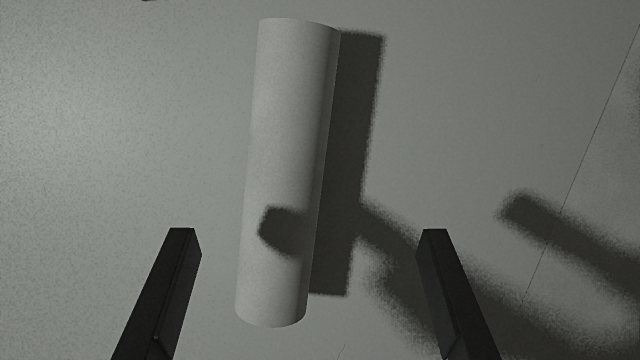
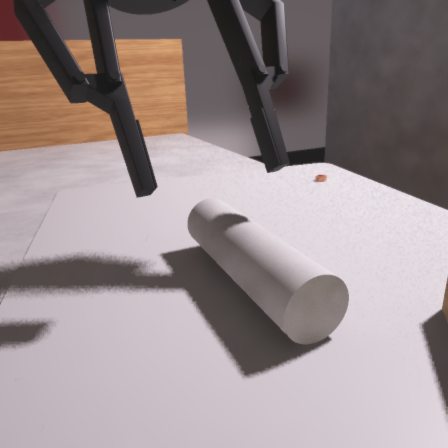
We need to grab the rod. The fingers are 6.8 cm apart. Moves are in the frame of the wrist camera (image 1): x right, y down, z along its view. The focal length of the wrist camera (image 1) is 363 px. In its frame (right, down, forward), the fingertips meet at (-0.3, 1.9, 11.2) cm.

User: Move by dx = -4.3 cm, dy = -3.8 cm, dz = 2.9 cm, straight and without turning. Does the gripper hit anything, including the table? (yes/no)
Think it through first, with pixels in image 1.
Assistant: Path of the gripper's tip: (309, 241) to (200, 131)
Height above the table: 5.6 cm to 1.8 cm
After 4.9 cm, a finger hits the rod at (315, 169).
Answer: yes

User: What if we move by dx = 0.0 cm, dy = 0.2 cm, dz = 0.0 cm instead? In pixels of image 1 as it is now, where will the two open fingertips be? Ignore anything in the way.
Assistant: (198, 247) and (418, 248)

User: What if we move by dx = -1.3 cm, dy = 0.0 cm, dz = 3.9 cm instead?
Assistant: (198, 225) and (361, 226)

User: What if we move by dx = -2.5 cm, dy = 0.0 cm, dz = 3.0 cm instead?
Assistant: (159, 228) and (334, 229)

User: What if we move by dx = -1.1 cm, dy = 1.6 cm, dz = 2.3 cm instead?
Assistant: (189, 273) and (371, 274)
